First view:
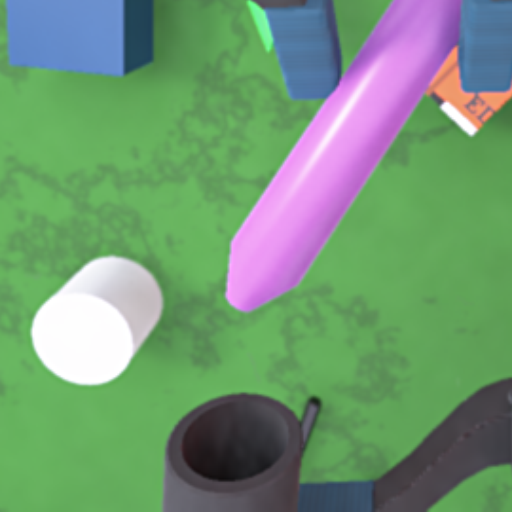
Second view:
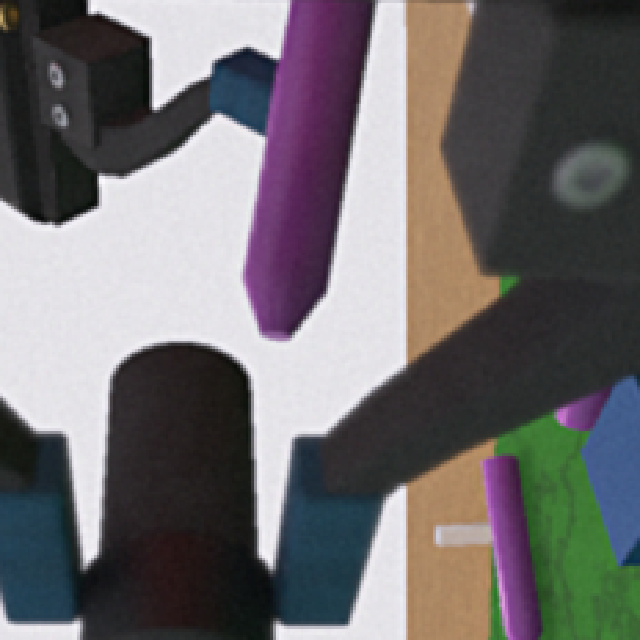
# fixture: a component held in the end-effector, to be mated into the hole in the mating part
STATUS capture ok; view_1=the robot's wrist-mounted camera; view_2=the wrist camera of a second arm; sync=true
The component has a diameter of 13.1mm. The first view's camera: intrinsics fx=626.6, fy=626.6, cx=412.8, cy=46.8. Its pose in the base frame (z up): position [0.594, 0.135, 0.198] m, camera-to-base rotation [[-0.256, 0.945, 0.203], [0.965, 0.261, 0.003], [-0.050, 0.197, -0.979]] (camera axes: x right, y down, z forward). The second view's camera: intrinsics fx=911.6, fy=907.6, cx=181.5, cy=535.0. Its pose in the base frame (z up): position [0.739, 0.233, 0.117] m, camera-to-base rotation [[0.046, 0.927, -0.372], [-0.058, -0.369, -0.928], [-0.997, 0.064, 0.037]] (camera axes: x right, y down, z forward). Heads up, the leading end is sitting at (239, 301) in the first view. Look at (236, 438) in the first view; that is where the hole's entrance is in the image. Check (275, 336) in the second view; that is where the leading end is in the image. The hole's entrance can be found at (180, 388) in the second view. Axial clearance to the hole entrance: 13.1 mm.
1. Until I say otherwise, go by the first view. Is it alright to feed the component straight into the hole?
No. Tilt the component's tail end 30° left and 4° closer to the camera, pivoting on its leading end. Move the component 0.8 mm right and 14.3 mm closer to the camera. Then slide it straight in.
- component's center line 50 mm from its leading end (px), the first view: (406, 50)
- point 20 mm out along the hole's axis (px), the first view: (244, 313)
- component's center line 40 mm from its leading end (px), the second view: (320, 75)
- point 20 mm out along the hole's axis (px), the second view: (182, 283)
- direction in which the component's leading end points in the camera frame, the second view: [-0.17, 0.98, -0.04]
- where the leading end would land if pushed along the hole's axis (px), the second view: (279, 406)
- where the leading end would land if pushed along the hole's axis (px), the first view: (235, 373)
